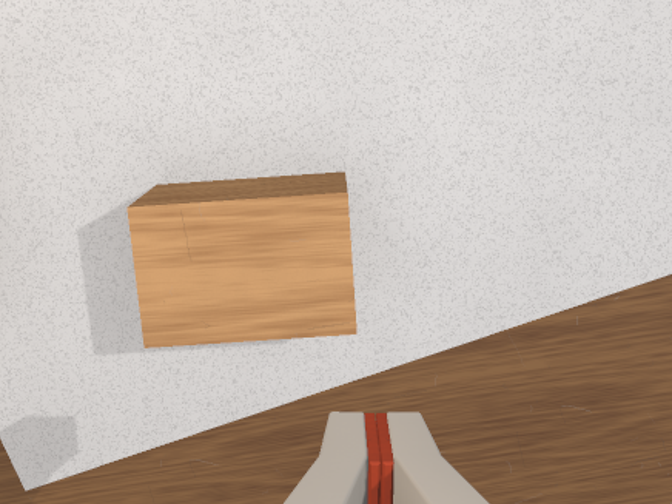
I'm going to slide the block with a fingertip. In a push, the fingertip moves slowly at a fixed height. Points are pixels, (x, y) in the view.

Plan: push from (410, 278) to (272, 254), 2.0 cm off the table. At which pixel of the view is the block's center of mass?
(250, 254)

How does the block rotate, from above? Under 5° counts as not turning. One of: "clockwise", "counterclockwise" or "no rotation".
no rotation
